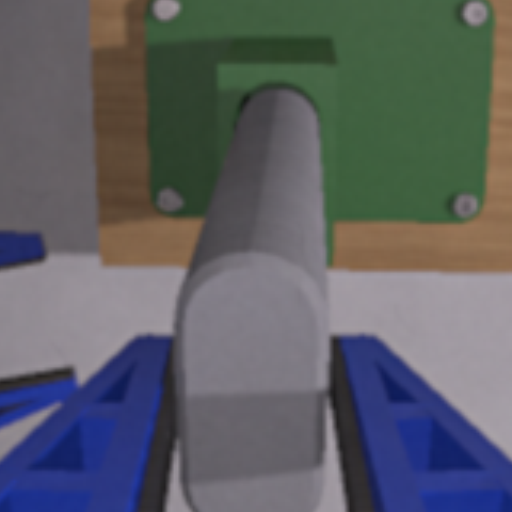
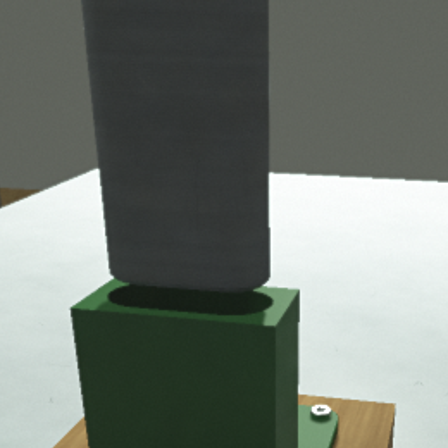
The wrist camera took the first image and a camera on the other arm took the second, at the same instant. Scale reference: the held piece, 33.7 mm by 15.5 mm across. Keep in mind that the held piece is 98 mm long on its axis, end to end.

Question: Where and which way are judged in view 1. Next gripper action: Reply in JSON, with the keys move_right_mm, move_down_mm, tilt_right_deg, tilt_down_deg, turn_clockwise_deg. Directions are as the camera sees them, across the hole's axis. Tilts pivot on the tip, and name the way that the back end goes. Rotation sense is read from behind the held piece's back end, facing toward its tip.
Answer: {"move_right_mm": -0.5, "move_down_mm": 0.0, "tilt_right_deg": 0, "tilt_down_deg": 0, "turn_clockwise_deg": 0}
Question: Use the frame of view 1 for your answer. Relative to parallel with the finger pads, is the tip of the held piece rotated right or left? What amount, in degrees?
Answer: 3 degrees right
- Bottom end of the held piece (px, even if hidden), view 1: (278, 172)
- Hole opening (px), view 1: (276, 167)
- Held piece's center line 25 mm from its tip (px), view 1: (274, 208)
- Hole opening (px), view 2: (190, 298)
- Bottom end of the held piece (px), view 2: (190, 279)
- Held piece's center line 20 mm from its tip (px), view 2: (184, 179)
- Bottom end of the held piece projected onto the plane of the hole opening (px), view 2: (191, 297)
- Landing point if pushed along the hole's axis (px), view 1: (279, 167)
